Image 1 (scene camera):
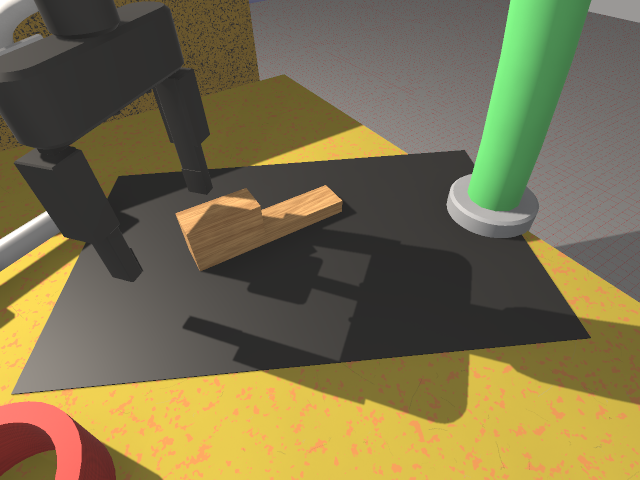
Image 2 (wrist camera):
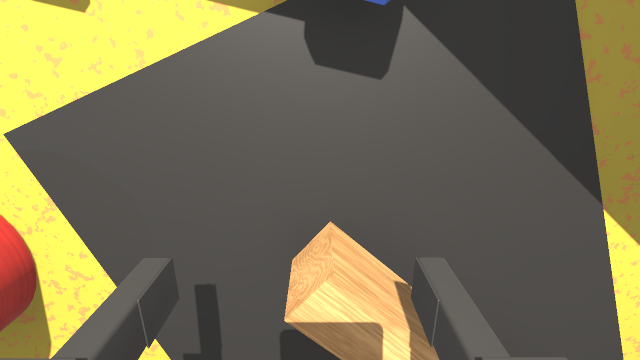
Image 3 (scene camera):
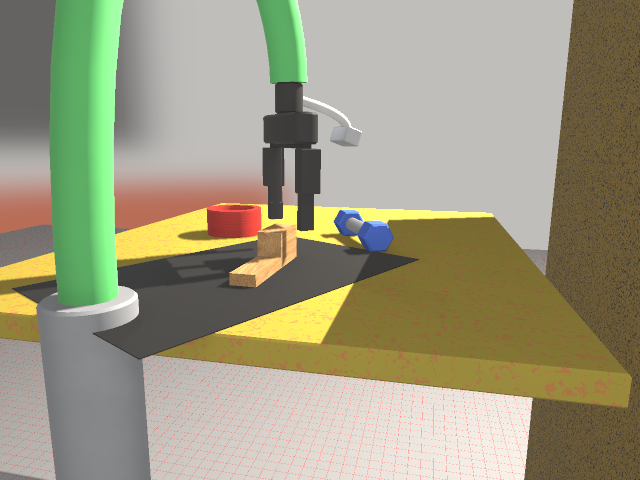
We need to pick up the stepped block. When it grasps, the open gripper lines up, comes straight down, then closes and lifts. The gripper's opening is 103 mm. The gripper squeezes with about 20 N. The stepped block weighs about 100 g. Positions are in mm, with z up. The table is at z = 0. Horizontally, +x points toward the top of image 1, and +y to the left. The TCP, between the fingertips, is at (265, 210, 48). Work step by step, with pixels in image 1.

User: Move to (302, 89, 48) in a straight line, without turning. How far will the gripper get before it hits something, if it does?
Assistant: Path of the gripper's tip: (168, 227) to (303, 198)
Height above the table: 48 mm to 48 mm
Nothing is in the way.
Answer: All the way
